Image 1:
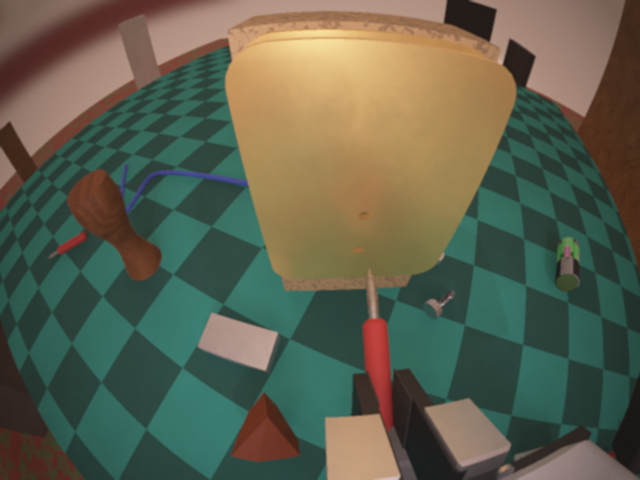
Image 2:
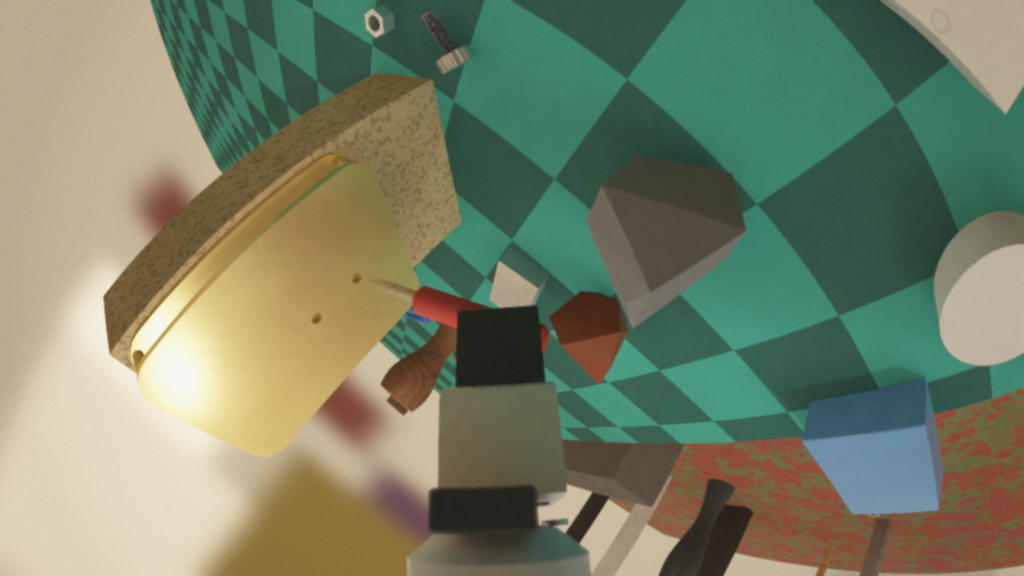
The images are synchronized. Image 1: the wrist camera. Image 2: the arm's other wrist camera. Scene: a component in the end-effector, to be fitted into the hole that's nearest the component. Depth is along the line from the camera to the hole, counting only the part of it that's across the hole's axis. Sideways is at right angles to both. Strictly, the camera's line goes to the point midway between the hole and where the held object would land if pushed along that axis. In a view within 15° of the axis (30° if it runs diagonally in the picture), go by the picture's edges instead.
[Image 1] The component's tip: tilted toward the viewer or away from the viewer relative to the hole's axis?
toward

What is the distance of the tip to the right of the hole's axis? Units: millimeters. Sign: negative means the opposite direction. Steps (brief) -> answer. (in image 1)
Tip at [369, 268], hole at [358, 250]
Gap along the axis ≈ 9.4 mm
Pushed straight in, it lands at [366, 250]
Its miss has a component of 8.3 px to the right
Scale that way ≈ 2.19 px/mm
Offset = 8.3 / 2.19 = 3.8 mm
Final answer: 3.8

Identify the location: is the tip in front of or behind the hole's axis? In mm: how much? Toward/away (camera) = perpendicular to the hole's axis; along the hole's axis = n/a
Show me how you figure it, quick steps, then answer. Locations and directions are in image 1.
Image 1: tip at [369, 268], hole at [358, 250]
Image 2: tip at [369, 280], hole at [357, 277]
Let g be the gap along the axis, d the offset away from image 1's camera, and s the offset to the right in image 1
s ≈ 3.8 mm
In image 1 it looks 8.7 mm out along the axis: 0.83 g + 0.56 d - 0.01 s = 8.7
In image 2 it looks -1.9 mm across the axis (down is positive): -1.0 d - 0.09 s = -1.9
Solving: g = 9.5 mm, d = 1.6 mm
Final answer: behind, 1.6 mm

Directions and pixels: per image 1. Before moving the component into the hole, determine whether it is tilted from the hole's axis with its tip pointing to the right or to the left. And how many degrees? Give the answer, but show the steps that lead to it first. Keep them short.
Tip at [369, 268]
50 mm back along its center line: [378, 385]
If it were straight, that would be at [382, 385]
The difference has a component of 3.2 px to the left
At about 2.62 px/mm, that's 3.2 / 2.62 = 1.2 mm
Its back end leans asin(1.2 / 50) = 1° that way, so its tip points to the right
Final answer: right, 1 deg
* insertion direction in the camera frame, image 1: [-0.02, -0.80, 0.60]
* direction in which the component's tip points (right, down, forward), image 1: [-0.04, -0.91, 0.42]
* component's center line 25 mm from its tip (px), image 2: [422, 300]
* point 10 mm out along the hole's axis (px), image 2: [372, 289]
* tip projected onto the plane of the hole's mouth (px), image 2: [354, 270]
